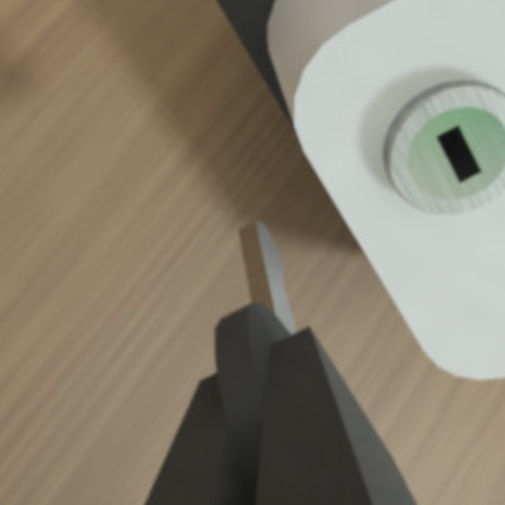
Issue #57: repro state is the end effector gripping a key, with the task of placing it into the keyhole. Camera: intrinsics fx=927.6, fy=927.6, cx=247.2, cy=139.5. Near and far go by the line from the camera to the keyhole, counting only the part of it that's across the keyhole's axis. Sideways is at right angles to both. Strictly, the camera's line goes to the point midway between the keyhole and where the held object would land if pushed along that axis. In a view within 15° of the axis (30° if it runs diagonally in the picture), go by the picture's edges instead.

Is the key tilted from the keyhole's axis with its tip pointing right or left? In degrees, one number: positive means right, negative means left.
0
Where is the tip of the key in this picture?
(258, 232)
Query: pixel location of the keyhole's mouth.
(459, 154)
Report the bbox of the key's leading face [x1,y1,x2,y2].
[245, 222, 270, 243]
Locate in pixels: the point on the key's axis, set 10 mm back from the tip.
(268, 281)
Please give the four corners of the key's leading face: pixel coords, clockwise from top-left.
(245, 230), (262, 222), (270, 234), (253, 243)
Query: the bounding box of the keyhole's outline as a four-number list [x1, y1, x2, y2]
[435, 124, 481, 183]
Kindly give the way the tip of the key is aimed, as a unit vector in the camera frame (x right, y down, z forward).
[-0.11, -0.46, 0.88]
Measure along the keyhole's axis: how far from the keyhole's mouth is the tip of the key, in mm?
3.9 mm
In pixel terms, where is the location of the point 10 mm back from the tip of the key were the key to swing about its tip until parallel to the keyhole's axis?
(268, 281)
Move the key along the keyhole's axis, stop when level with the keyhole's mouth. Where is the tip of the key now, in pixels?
(254, 215)
